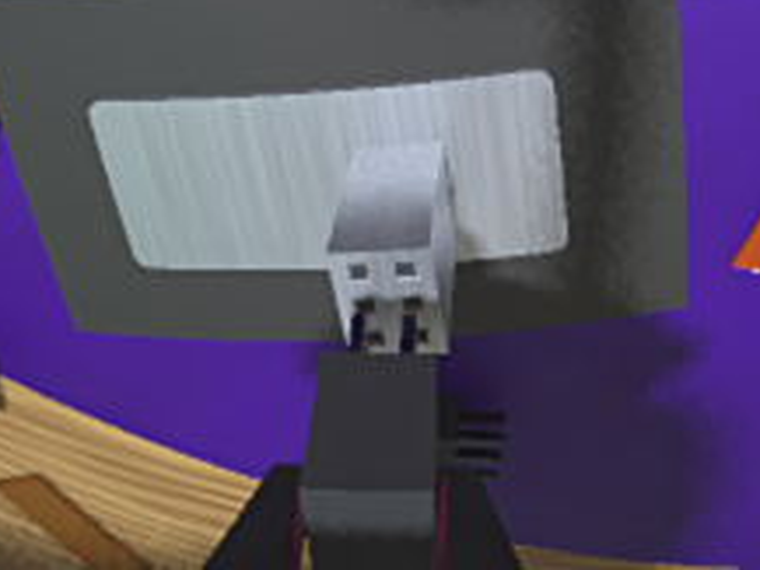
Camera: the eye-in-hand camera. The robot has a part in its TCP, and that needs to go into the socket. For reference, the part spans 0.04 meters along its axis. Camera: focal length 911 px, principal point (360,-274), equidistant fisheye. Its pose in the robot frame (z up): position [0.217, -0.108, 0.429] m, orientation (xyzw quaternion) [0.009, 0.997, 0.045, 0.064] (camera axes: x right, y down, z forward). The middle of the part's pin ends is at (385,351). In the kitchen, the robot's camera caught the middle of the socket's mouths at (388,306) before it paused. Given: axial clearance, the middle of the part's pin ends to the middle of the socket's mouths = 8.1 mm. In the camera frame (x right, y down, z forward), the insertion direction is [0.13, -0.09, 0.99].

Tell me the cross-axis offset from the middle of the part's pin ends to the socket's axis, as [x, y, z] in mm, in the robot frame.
[0.4, -3.7, 0.0]
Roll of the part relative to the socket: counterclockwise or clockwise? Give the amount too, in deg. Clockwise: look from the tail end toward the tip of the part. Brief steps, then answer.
Across its tip, its midline runs from (354,351) to (417,351)
Matched to the socket, that would run from (354,353) to (417,349)
So it's rolled about 7° clockwise
=> clockwise, 7°
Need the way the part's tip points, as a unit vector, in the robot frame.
[0.05, -0.01, -1.00]
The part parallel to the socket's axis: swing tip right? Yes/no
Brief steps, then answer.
Tip at (385,351)
30 mm back along its center line: (374,487)
If it were straight, that would be at (363,485)
The difference has a component of 12.0 px right
At about 7.16 px/mm, that's 12.0 / 7.16 = 1.7 mm
Its tail end leans asin(1.7 / 30) = 3° that way, so its tip points left
=> yes
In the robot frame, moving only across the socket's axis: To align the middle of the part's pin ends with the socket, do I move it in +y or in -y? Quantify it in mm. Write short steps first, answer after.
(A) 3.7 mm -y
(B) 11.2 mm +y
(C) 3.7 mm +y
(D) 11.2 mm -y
Move right ≈ -0.8 mm, along [-0.99, 0.12, 0.00]
Move away from the camera ≈ -3.6 mm, along [0.12, 0.99, 0.00]
y: -0.8 × 0.12 + -3.6 × 0.99 = -3.7 mm
=> A
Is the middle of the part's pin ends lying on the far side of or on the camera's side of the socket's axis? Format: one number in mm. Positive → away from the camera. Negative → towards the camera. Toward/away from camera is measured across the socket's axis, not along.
3.6
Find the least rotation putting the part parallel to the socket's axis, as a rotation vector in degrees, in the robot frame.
[1, 3, 0]
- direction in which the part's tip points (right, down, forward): [0.07, -0.10, 0.99]
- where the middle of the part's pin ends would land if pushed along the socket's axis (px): (390,321)
